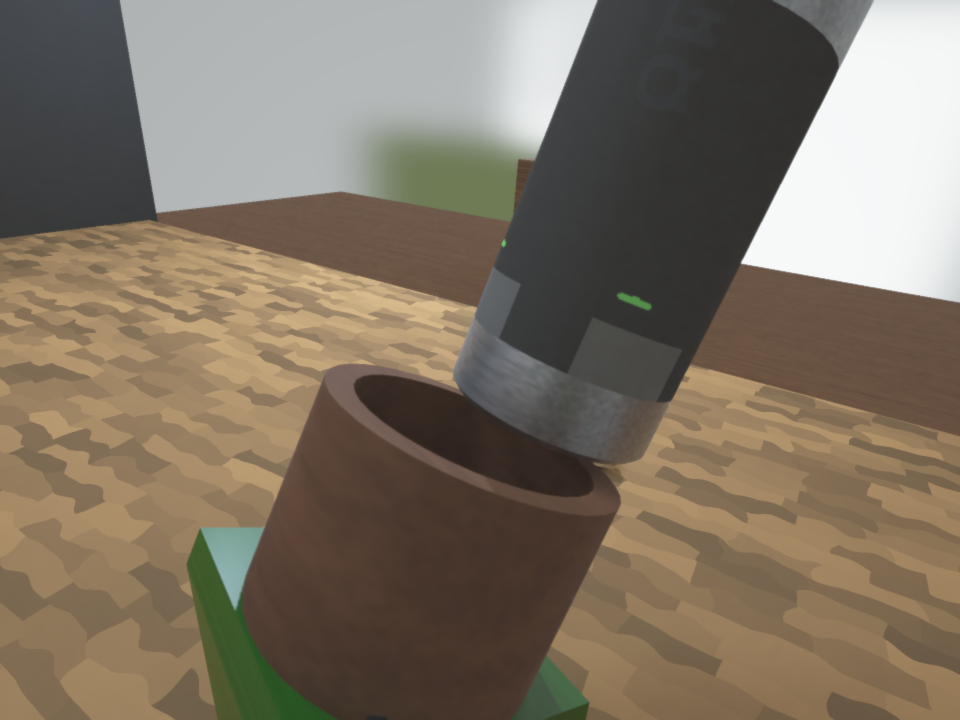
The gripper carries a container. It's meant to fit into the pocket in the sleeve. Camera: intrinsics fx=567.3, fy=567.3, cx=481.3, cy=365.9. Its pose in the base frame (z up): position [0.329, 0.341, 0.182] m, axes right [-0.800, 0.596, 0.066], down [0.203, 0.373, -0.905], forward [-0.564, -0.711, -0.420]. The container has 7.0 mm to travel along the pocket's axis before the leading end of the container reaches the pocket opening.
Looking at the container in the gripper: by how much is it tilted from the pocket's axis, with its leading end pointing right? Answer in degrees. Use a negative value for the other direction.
1
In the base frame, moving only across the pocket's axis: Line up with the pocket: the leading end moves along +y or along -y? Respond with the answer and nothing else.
+y
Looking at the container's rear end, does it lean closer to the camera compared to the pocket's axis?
yes
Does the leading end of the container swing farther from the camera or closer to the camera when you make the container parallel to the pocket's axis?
closer
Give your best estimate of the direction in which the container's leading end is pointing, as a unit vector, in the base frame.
[0.33, -0.06, -0.94]
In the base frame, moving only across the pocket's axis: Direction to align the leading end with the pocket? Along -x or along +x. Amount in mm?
+x, 23 mm
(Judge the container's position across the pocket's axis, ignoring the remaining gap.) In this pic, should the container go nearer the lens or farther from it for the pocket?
Nearer
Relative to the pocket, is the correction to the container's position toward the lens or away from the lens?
Toward the lens
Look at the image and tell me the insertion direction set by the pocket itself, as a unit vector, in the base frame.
[0.42, 0.00, -0.91]
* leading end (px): (545, 413)
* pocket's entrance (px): (475, 428)
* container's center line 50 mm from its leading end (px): (622, 241)
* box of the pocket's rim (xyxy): [354, 374, 593, 497]
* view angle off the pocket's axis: 76°
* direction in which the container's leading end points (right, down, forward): [-0.36, 0.90, 0.25]
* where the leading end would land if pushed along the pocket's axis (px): (535, 435)
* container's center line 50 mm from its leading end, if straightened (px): (623, 243)
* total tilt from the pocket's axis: 7°
